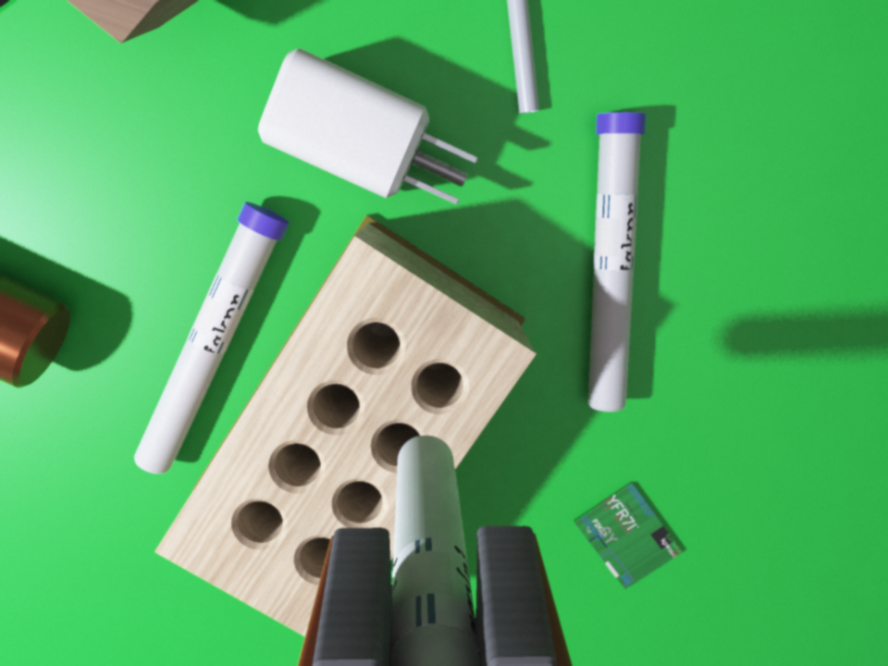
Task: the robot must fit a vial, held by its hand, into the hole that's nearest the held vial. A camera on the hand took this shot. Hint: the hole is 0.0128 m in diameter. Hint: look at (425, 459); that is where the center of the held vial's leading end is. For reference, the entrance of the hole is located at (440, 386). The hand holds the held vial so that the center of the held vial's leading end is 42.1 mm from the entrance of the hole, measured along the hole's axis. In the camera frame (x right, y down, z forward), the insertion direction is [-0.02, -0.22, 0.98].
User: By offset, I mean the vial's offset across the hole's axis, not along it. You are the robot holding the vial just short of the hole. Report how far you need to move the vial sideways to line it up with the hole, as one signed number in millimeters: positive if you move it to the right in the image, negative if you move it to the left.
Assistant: +3.7 mm
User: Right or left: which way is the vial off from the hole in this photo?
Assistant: It's off to the left.
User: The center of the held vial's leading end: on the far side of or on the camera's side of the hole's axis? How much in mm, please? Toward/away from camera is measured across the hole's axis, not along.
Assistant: Far side, 4.0 mm
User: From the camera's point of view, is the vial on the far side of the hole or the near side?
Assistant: The far side
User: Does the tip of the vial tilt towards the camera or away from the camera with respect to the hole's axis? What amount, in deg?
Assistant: Towards, 1.5 degrees
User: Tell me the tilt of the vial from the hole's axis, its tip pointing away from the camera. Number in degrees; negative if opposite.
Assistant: -1.5
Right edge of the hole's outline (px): (463, 386)
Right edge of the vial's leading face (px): (450, 458)
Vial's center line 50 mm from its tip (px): (431, 587)
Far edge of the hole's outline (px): (440, 409)
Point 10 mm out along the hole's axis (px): (440, 397)
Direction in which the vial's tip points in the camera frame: [-0.04, -0.24, 0.97]
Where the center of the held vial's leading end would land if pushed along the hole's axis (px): (426, 401)
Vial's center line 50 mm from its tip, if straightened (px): (423, 580)
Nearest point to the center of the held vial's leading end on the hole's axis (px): (442, 441)
